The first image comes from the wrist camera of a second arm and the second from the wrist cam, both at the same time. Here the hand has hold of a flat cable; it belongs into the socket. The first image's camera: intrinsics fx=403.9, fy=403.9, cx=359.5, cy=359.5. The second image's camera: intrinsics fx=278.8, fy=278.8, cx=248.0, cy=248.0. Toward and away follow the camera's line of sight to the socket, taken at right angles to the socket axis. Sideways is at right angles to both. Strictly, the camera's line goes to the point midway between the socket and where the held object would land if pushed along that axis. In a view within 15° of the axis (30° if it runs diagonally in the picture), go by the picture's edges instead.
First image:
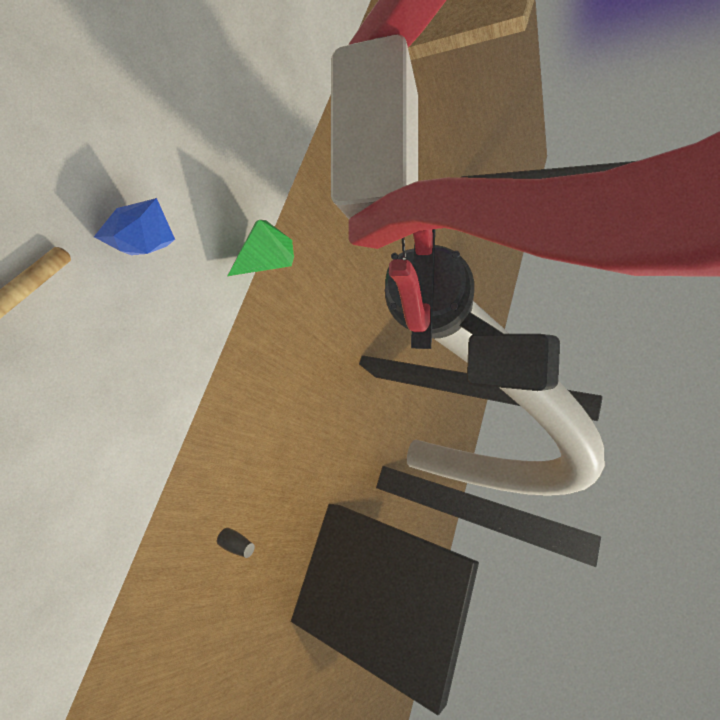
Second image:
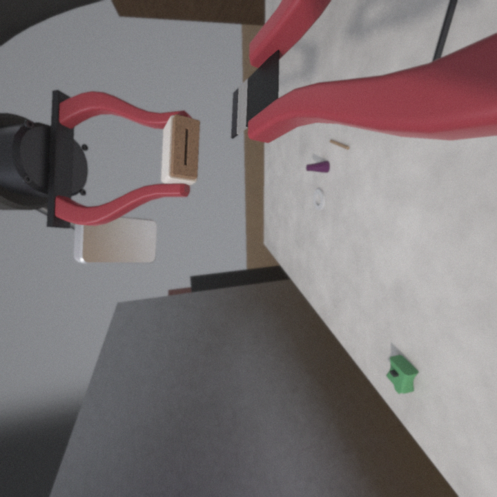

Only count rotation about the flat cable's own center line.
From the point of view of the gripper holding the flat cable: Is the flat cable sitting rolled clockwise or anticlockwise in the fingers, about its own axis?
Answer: clockwise
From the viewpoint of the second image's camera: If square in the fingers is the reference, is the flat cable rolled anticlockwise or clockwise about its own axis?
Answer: clockwise
